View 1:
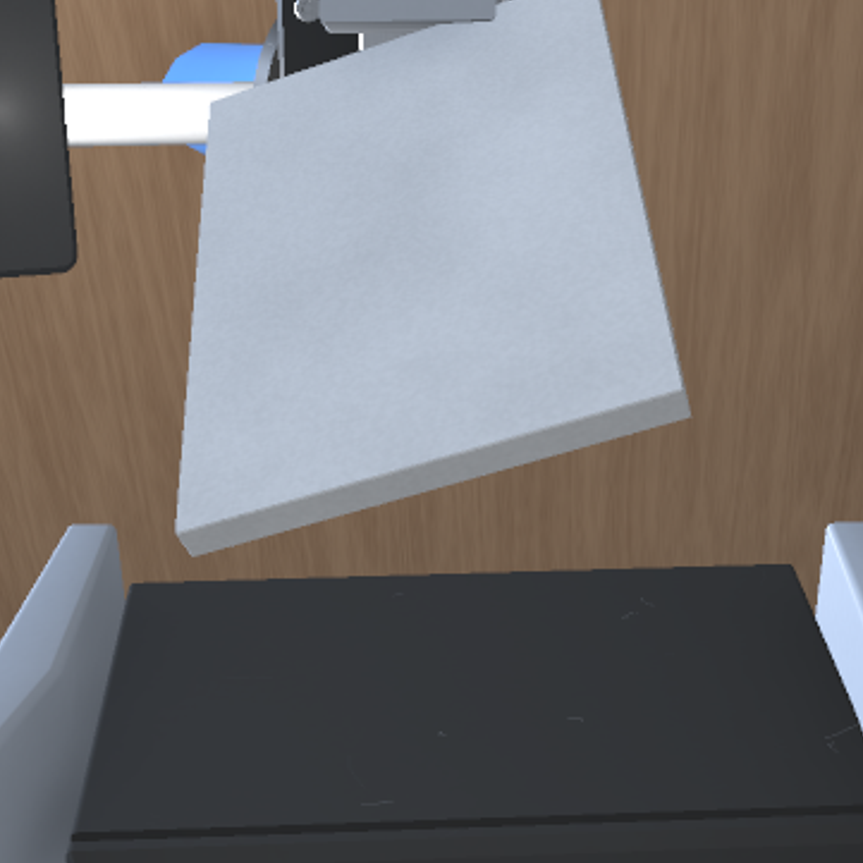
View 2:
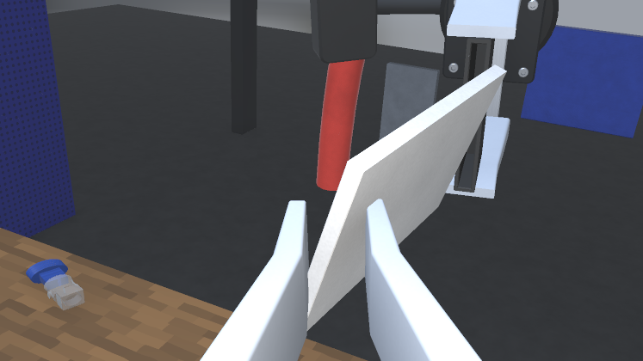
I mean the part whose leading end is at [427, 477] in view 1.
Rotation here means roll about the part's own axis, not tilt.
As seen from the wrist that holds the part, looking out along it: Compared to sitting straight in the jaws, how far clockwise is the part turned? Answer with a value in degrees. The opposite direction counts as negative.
20
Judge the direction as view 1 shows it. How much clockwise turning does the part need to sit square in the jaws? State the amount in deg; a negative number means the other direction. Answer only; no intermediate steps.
20
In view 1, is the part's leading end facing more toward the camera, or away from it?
Toward
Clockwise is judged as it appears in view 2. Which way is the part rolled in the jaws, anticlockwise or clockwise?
Clockwise
